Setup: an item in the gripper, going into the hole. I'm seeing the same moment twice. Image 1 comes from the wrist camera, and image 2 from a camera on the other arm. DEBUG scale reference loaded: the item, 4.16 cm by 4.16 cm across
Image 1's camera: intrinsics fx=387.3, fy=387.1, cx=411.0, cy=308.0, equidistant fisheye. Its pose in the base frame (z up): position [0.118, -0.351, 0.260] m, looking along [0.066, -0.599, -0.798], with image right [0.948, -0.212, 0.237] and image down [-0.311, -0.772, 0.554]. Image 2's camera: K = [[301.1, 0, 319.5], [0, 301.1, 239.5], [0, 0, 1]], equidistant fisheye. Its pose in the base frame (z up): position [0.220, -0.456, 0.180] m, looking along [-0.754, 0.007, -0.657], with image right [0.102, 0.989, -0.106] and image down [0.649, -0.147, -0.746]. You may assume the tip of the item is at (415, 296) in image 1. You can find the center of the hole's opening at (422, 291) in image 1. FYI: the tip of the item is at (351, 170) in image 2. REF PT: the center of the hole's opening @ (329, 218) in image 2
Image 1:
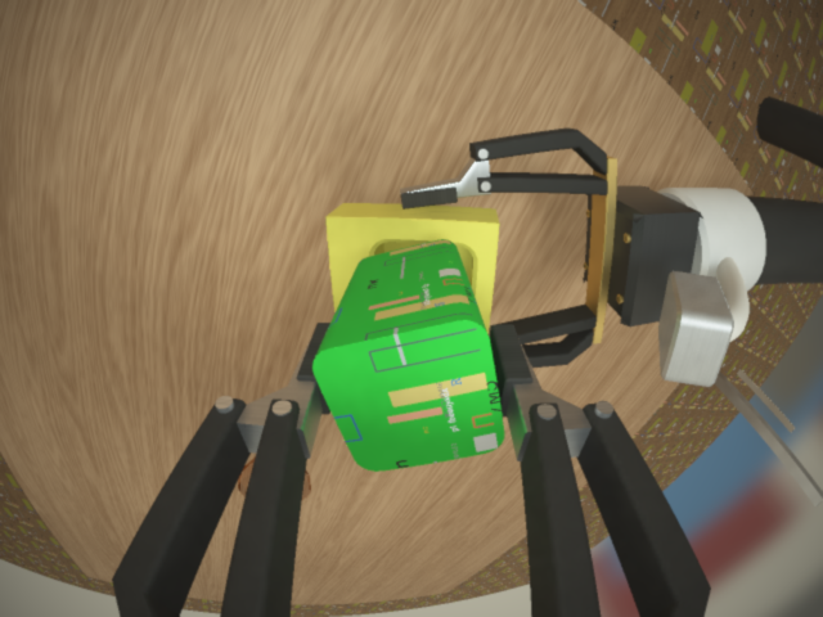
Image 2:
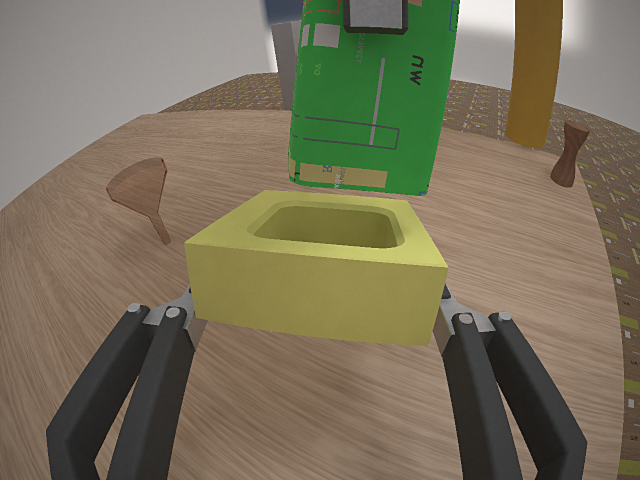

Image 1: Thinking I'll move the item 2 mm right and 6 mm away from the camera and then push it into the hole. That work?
No. Tilt the item's tail end 5.9° left and 6.4° away from the camera, pivoting on its tip. Roll it 14.6° clockwise, as seen from its tail end. Then make that move, and push it straight in.
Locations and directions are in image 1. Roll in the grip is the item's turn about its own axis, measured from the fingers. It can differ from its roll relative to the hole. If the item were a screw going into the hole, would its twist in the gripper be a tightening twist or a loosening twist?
It would be a loosening twist of 14.6 degrees.
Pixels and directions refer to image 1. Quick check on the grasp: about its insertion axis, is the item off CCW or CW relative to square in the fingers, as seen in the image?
CCW
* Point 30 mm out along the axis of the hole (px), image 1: (412, 325)
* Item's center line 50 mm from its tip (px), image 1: (414, 361)
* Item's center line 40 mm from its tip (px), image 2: (367, 50)
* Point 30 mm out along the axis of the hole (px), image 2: (334, 131)
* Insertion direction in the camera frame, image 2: [-0.04, 0.94, 0.35]
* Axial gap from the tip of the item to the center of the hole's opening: 17 mm
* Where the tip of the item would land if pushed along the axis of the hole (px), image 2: (347, 219)
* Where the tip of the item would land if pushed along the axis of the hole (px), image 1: (420, 278)
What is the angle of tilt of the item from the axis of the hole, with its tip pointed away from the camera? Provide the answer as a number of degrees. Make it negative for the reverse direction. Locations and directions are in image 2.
7.5
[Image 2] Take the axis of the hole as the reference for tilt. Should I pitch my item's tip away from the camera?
No.
